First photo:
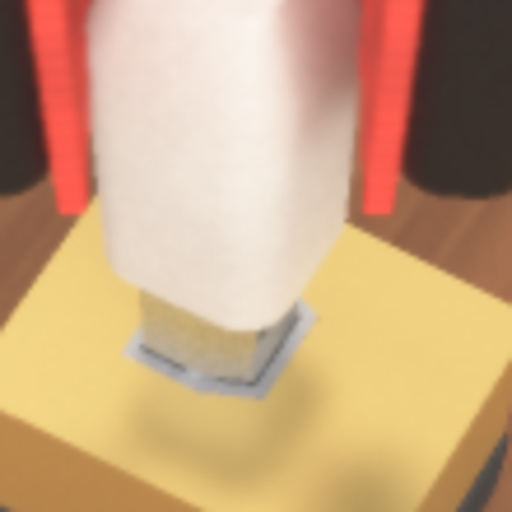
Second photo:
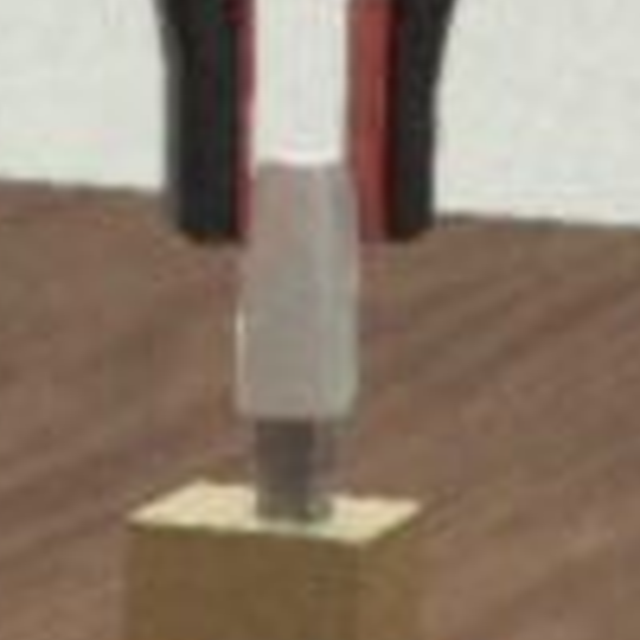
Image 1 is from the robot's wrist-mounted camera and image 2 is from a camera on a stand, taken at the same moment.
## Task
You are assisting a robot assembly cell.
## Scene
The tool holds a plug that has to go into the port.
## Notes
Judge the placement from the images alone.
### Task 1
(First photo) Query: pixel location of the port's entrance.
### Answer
(225, 325)
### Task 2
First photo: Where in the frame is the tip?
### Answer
(225, 325)
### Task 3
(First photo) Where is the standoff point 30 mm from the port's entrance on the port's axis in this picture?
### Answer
(225, 69)
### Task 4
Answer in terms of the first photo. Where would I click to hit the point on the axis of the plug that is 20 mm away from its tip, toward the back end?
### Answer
(225, 165)
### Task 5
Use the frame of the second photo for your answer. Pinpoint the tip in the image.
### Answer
(291, 512)
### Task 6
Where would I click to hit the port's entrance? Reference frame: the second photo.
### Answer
(291, 514)
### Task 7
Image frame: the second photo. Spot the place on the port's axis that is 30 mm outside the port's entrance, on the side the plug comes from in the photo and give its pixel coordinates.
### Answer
(298, 258)
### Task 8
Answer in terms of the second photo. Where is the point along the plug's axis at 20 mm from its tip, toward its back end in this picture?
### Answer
(296, 342)
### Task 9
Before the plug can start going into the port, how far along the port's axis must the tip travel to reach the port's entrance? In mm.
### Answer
0.1 mm
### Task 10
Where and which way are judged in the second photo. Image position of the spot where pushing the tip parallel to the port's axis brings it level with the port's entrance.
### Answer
(291, 514)
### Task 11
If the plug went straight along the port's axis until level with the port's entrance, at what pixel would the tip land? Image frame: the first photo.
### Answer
(225, 326)
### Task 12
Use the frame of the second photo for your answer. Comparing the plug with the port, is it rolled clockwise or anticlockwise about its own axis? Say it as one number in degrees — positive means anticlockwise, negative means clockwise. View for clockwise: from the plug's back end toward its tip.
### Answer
0
